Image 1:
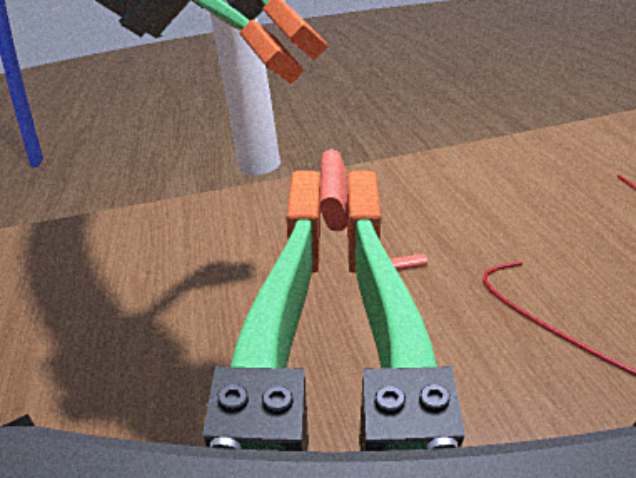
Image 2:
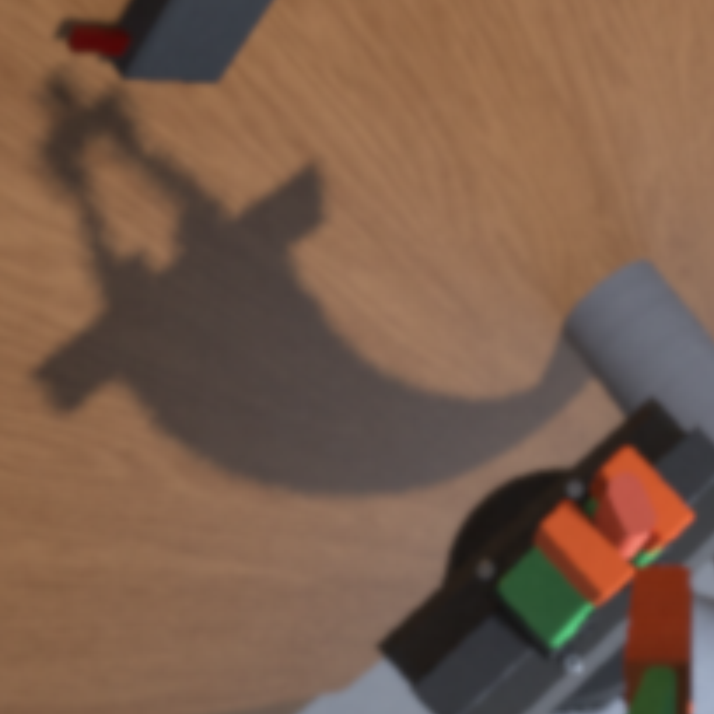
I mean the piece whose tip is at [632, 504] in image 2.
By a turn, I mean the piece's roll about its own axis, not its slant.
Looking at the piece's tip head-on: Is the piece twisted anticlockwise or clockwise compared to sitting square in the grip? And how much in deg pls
clockwise, 19°

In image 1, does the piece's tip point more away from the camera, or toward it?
away

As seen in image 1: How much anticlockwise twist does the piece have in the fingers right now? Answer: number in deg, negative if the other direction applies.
+19

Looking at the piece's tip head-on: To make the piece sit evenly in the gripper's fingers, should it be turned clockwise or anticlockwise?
anticlockwise
